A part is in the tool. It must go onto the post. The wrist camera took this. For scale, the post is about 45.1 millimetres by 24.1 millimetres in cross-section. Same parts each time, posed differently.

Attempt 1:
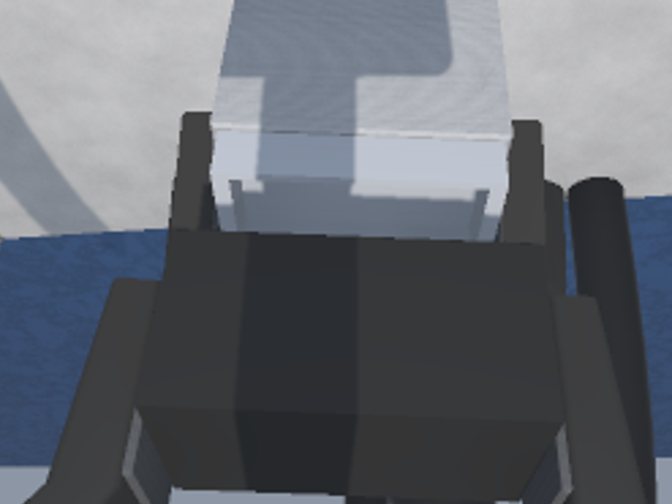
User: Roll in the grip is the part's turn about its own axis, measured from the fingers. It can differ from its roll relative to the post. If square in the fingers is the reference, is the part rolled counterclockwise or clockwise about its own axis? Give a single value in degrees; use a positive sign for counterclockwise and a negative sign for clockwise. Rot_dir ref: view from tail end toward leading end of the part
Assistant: 0

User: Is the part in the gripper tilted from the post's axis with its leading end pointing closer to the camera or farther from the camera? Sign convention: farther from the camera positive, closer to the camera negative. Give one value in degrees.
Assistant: 0

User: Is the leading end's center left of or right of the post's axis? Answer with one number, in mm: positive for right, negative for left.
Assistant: 0.0

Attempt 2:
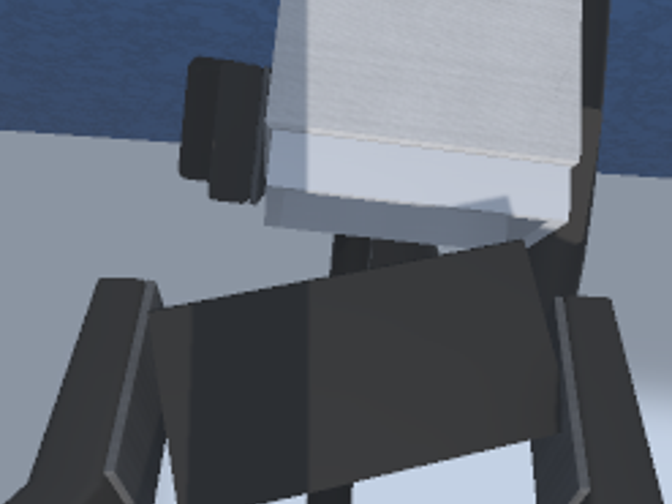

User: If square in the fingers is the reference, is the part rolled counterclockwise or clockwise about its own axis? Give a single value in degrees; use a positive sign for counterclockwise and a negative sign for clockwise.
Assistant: -6

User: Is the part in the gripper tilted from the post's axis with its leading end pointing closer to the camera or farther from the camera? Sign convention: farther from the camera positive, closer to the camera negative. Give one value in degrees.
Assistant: -2

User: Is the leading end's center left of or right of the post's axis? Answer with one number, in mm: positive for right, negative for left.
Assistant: -10.4

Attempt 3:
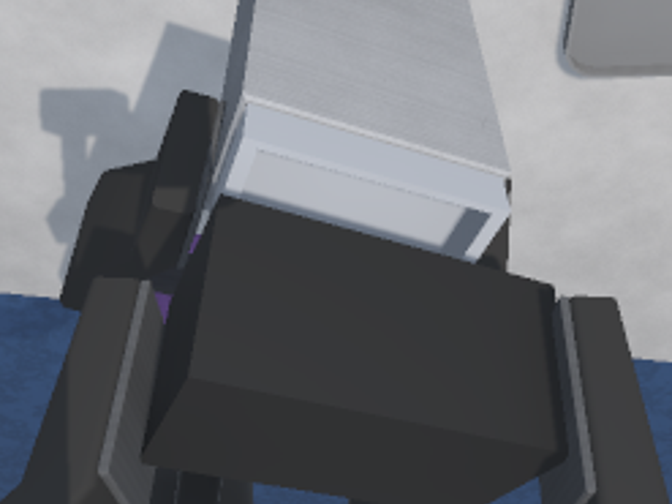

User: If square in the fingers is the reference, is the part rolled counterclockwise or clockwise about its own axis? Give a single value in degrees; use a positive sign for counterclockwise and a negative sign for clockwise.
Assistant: -22

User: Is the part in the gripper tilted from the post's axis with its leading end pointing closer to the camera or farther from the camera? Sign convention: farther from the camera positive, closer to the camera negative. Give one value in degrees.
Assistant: -9

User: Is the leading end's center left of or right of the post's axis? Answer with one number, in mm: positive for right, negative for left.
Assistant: -0.2

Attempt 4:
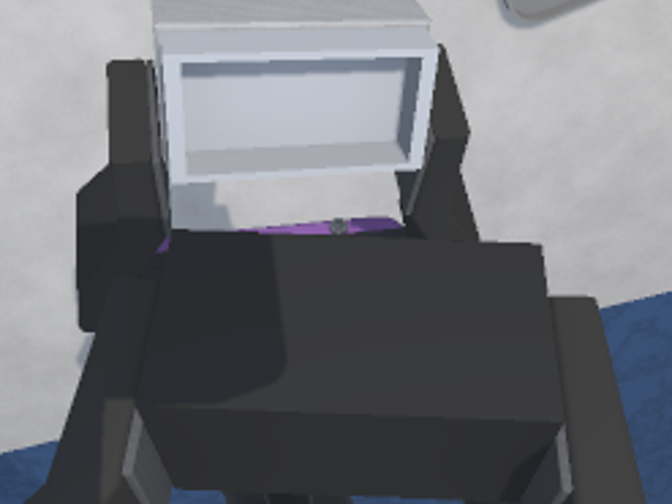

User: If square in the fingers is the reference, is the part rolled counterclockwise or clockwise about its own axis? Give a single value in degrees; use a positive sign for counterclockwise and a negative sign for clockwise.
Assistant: 0

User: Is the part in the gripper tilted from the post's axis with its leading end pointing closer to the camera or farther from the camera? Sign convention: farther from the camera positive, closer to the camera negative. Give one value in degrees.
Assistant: -13
